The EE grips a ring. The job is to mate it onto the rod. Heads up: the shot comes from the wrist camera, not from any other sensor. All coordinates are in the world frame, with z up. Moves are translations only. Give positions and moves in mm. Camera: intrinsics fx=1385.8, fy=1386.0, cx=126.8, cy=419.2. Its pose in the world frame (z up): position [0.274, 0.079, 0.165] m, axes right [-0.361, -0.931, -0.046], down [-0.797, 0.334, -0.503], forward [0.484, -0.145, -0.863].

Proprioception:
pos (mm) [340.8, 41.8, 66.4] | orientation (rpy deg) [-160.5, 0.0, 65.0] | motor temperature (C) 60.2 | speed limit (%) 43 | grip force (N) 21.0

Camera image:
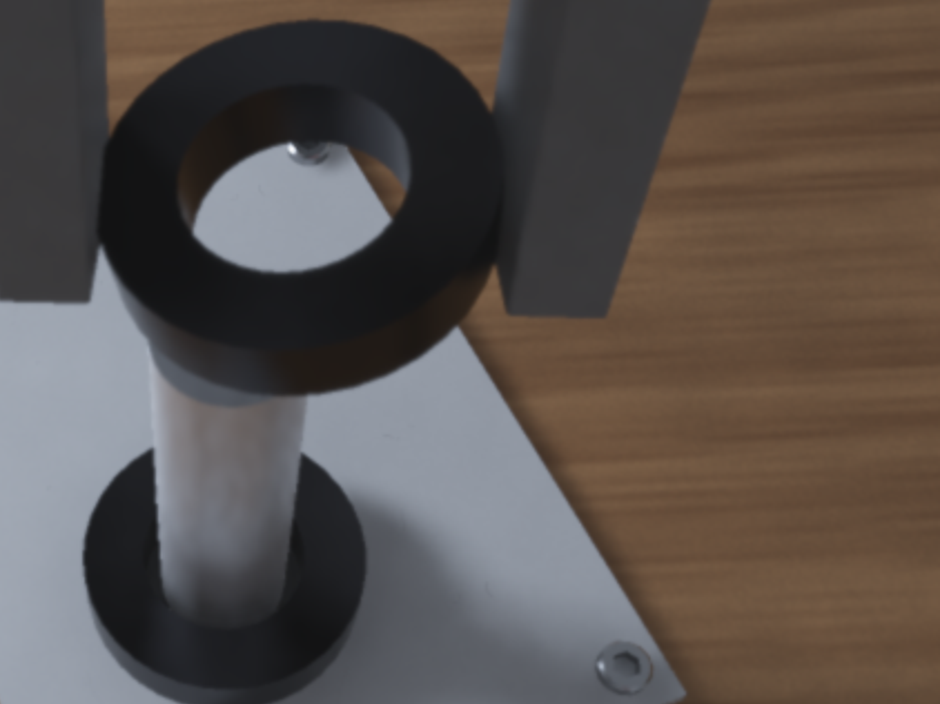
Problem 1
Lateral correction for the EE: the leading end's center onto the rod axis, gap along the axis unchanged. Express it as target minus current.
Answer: [-3.5, 8.2, 0.0]

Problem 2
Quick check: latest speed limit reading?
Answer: 43%

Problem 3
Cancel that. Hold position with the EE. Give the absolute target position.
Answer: [340.8, 41.8, 66.4]
